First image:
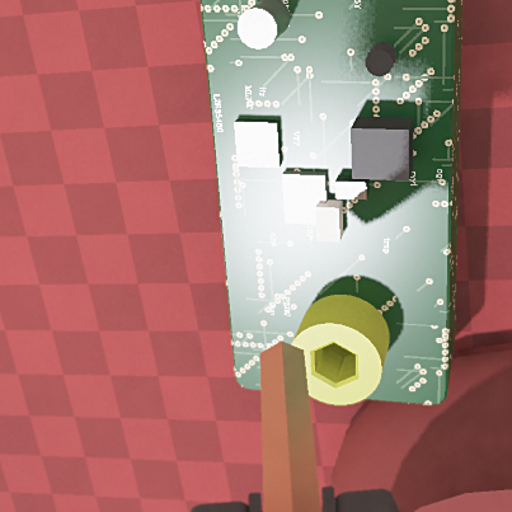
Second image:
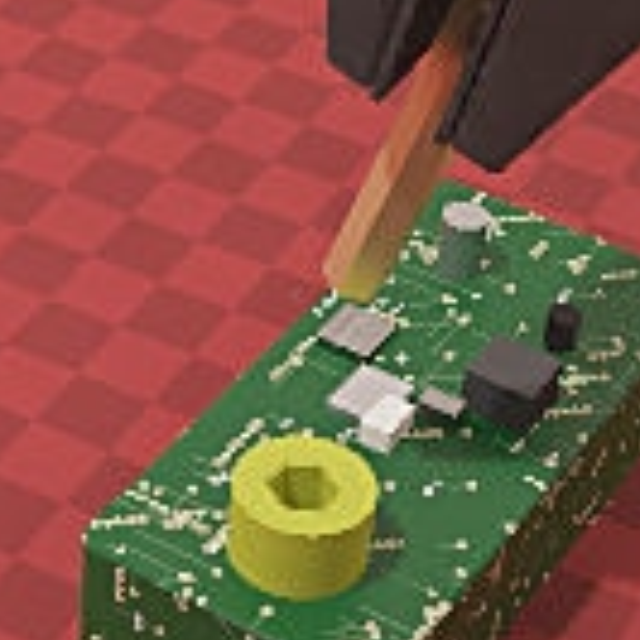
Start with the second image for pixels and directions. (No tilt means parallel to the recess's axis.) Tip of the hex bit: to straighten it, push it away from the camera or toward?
Toward
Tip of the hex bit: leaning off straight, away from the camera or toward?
Away
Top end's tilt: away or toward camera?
toward
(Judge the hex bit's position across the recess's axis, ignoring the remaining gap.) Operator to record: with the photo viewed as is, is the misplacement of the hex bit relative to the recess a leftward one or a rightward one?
Rightward
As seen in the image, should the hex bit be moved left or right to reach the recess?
Left
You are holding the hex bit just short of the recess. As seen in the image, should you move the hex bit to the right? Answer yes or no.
No
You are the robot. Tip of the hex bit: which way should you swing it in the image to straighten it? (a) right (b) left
a
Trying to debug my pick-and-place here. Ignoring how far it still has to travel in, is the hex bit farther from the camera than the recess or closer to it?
Farther
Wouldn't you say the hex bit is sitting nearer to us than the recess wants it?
No
